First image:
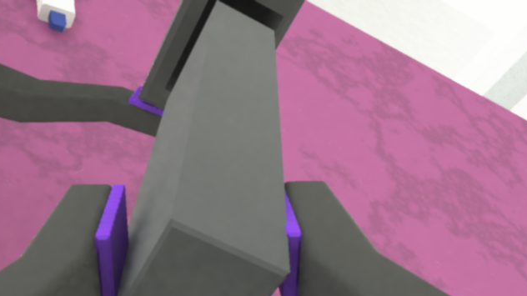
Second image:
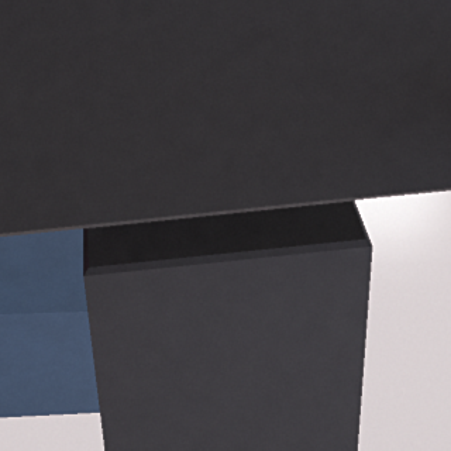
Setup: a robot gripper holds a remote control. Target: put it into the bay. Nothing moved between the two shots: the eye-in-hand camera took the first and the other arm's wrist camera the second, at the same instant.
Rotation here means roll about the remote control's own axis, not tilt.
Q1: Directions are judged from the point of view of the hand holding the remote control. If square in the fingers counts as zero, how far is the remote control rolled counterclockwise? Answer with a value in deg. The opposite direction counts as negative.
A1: -27.1

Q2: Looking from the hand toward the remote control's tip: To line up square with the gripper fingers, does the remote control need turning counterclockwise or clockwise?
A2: counterclockwise
